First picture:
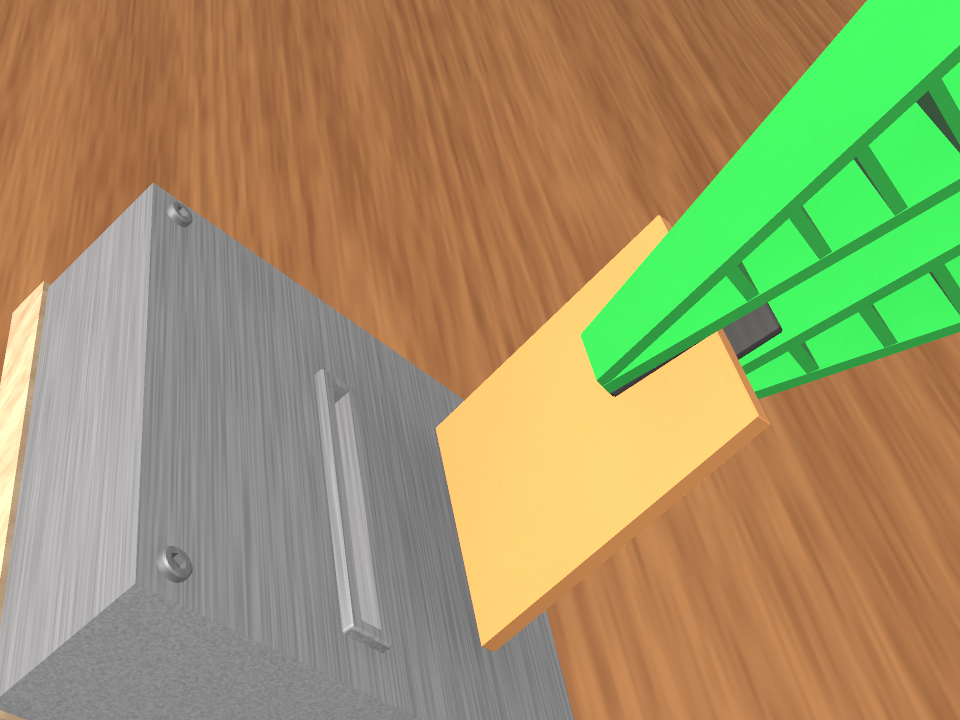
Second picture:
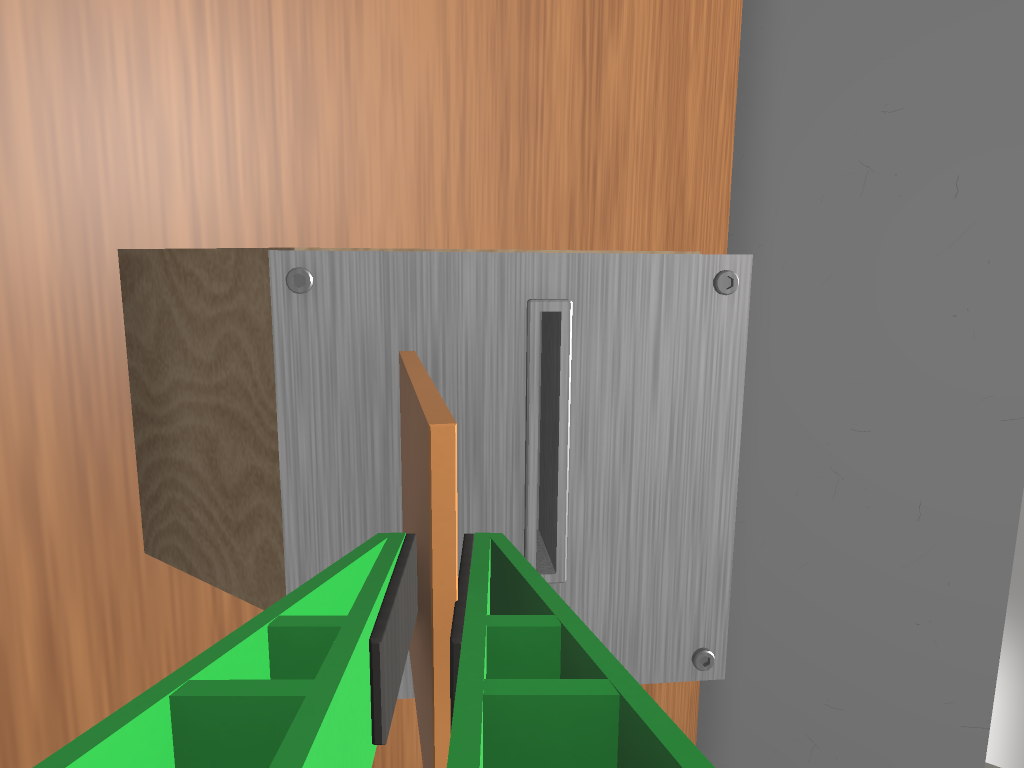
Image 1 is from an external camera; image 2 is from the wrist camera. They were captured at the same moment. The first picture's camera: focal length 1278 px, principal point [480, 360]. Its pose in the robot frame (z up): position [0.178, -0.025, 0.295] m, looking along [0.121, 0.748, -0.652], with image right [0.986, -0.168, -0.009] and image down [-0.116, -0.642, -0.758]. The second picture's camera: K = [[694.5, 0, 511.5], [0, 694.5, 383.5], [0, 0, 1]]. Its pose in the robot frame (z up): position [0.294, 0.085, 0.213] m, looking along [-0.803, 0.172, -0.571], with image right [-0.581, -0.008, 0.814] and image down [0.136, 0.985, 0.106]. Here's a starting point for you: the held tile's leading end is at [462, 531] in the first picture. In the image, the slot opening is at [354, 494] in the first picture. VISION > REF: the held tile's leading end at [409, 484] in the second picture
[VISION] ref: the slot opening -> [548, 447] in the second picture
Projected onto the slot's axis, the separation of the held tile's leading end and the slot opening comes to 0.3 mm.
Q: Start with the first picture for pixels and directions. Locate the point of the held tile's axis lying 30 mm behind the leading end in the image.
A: [576, 428]

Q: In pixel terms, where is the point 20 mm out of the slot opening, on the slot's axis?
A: [441, 424]

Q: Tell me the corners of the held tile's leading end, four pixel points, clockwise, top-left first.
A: [435, 428], [446, 434], [494, 652], [480, 647]

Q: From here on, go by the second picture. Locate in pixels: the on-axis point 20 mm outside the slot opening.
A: [567, 478]

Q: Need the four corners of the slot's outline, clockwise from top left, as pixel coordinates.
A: [539, 311], [561, 311], [556, 574], [535, 574]

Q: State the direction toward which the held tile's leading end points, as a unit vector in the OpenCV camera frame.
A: [-0.21, -0.17, 0.96]

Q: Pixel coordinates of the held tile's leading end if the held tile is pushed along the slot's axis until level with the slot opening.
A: [409, 483]

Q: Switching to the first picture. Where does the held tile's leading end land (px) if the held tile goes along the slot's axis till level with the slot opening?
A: [460, 532]

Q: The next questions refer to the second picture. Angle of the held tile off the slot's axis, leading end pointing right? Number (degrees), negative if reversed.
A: -5

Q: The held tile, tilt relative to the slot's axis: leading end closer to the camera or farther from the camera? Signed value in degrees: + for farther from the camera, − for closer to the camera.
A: -1

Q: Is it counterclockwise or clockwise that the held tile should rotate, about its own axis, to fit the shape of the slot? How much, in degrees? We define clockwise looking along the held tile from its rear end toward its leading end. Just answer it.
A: 0°

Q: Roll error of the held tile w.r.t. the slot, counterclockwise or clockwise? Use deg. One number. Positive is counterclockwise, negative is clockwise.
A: 0

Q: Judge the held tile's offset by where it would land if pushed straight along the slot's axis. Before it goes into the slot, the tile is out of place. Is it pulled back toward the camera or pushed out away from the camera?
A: Pushed out

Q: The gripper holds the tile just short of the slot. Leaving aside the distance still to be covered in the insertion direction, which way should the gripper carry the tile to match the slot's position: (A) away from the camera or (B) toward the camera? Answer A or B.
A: B
